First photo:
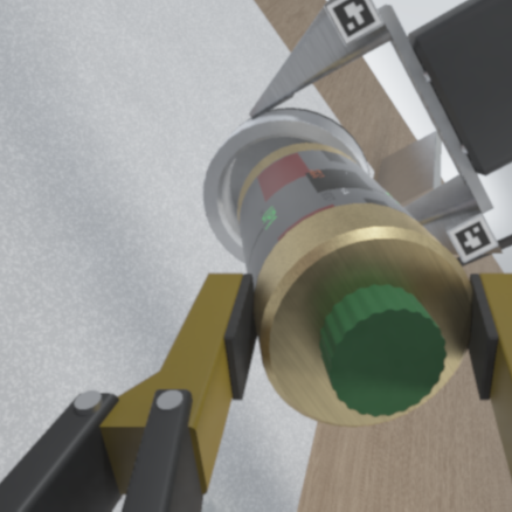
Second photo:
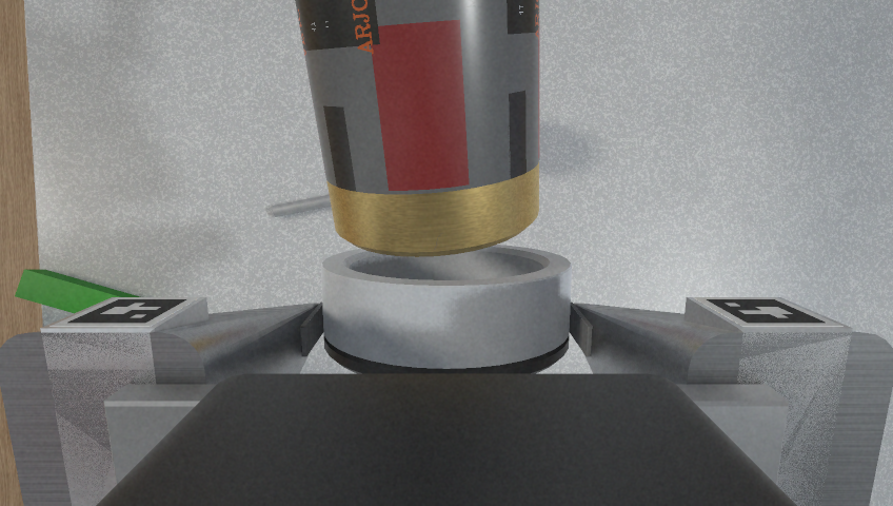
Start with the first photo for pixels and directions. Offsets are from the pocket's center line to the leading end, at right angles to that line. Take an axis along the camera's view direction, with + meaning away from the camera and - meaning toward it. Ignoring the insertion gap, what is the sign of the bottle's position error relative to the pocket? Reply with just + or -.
-
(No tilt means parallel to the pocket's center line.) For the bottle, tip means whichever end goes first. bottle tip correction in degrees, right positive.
13
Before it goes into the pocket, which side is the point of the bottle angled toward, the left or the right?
It's angled toward the left.
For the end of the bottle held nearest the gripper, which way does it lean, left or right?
right
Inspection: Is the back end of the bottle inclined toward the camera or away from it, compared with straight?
The back end is inclined 8° toward the camera.
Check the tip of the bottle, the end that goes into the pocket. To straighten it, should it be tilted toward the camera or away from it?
Toward the camera
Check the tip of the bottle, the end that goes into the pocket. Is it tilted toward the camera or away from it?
Away from it
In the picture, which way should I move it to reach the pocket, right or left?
left
